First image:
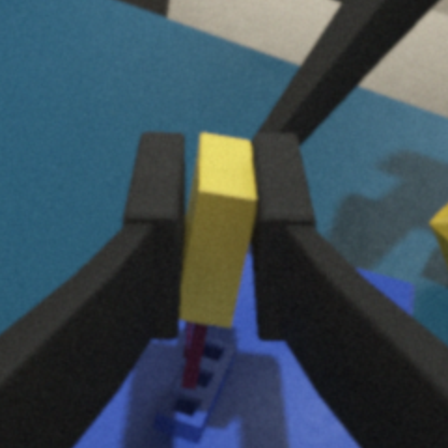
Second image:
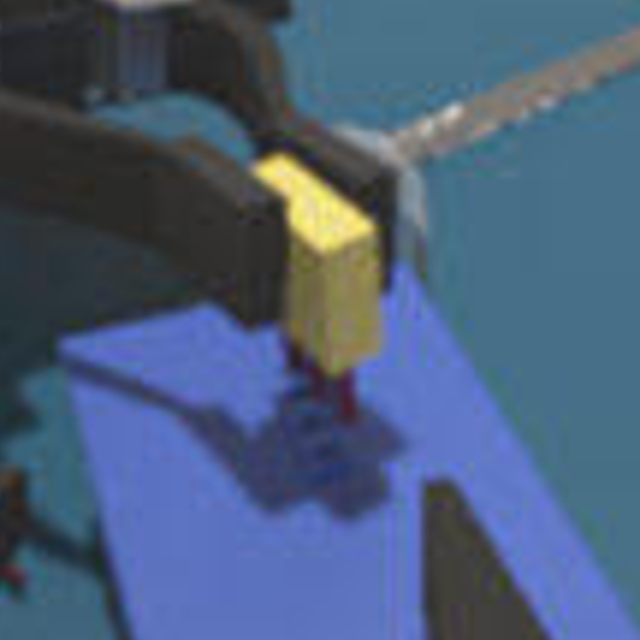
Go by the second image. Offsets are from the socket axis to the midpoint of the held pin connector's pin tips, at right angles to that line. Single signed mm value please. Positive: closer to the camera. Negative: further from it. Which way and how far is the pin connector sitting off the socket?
-1.0
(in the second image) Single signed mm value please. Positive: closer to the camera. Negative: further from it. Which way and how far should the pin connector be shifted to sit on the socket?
1.0
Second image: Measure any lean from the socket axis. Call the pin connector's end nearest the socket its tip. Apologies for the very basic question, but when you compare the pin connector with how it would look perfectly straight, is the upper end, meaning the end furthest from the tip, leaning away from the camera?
No
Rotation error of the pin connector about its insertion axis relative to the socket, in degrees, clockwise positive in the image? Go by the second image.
-16.1
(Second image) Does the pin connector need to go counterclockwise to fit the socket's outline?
No
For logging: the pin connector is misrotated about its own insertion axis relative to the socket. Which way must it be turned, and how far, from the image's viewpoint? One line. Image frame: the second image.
clockwise 16.1 degrees
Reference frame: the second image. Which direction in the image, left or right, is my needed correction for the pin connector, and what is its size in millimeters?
Left, 2.1 mm
